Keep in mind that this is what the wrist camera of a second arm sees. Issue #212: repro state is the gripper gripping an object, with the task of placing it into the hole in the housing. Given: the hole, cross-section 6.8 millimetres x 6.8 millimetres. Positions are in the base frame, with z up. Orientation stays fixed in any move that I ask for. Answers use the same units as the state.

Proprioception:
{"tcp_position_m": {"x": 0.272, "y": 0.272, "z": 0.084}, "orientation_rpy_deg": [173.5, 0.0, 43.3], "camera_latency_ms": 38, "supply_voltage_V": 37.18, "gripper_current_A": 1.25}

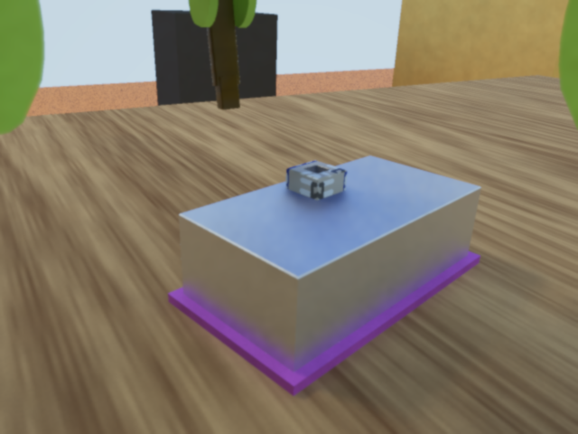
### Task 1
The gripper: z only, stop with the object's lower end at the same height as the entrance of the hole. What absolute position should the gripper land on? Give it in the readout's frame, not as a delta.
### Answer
{"x": 0.272, "y": 0.272, "z": 0.065}

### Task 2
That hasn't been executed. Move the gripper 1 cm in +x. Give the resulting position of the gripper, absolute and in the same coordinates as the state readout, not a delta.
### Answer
{"x": 0.282, "y": 0.272, "z": 0.084}
